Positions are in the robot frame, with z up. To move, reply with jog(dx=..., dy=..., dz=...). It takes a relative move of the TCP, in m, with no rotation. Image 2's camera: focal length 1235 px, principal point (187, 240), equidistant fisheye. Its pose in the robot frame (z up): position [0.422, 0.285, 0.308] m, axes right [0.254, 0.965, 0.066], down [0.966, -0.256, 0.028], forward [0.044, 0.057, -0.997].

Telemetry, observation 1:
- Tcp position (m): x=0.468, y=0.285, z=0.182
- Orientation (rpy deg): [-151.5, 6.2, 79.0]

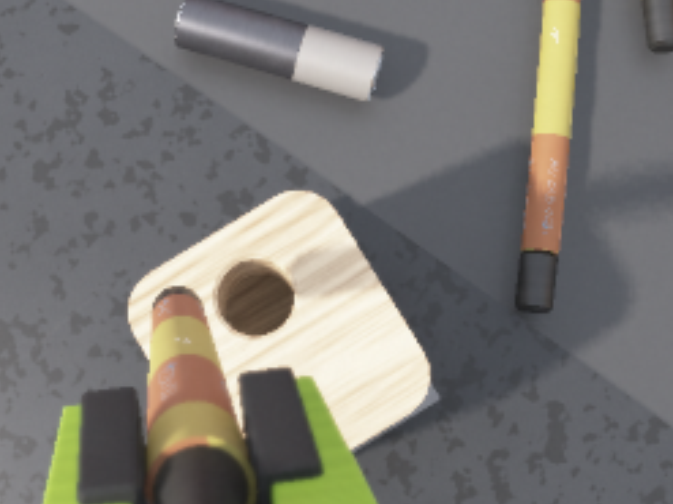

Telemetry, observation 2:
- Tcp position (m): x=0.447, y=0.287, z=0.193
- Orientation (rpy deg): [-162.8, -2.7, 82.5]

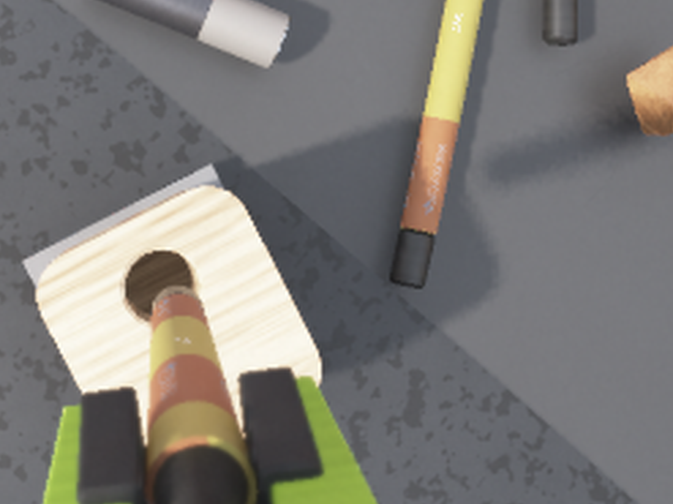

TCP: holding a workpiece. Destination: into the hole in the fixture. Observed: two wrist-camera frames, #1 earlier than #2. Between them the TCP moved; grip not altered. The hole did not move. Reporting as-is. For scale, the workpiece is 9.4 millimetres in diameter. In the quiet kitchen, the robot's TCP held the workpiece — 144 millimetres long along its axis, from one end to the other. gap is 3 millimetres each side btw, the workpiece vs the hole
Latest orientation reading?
[-162.8, -2.7, 82.5]
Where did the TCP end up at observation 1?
x=0.468, y=0.285, z=0.182
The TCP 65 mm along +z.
jog(dx=0.000, dy=0.000, dz=0.065)
